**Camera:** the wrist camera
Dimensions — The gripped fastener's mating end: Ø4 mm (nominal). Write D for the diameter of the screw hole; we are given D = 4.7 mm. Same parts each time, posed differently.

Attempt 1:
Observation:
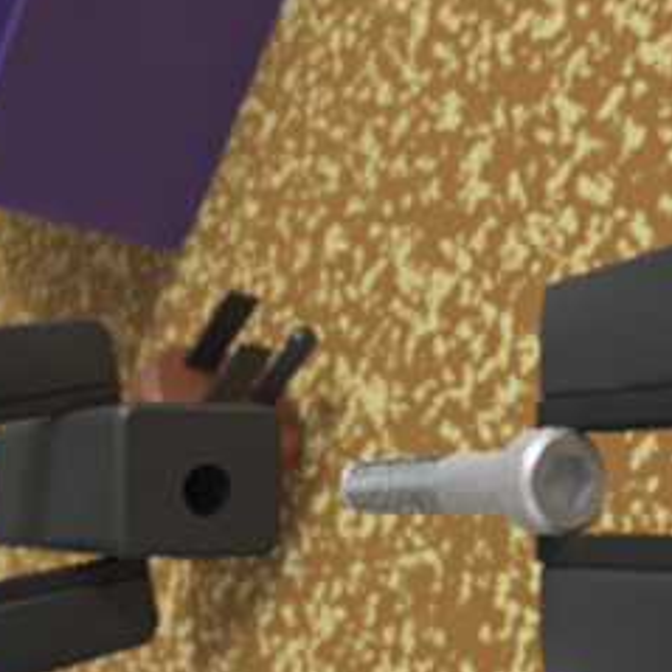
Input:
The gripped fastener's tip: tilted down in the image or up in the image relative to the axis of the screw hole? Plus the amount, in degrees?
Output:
0°

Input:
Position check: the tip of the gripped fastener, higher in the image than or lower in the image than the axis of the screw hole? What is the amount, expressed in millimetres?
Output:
0.0 mm

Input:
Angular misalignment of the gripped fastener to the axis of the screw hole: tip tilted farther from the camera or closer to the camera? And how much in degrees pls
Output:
0°

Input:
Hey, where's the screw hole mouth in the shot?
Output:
(207, 490)

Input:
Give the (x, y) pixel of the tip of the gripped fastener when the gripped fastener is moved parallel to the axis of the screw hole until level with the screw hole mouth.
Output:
(207, 490)

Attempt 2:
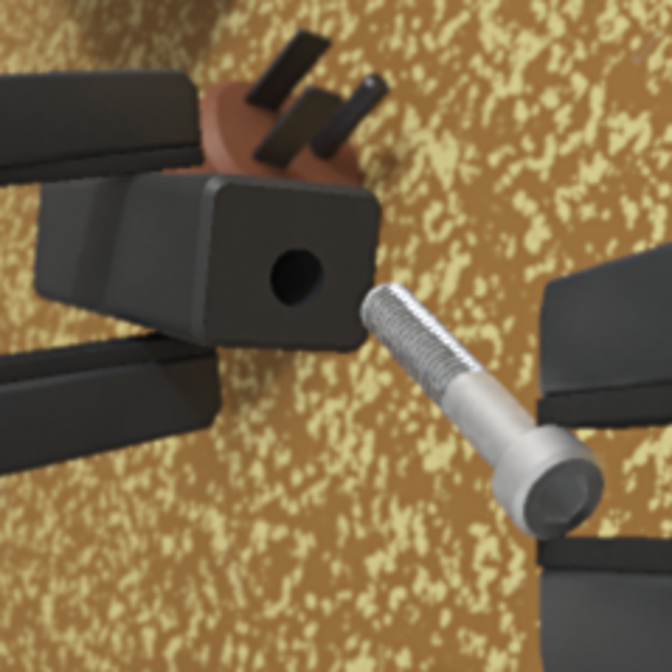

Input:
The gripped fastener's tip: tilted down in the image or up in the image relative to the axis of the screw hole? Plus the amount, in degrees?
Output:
21° up

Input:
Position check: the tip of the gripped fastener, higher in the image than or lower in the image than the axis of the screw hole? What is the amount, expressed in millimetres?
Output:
1.0 mm lower

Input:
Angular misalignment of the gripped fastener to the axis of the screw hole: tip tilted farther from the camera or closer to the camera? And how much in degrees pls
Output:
2° closer

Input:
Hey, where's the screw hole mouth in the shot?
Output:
(297, 277)

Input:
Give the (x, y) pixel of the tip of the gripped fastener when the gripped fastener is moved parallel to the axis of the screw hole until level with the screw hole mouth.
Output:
(285, 288)
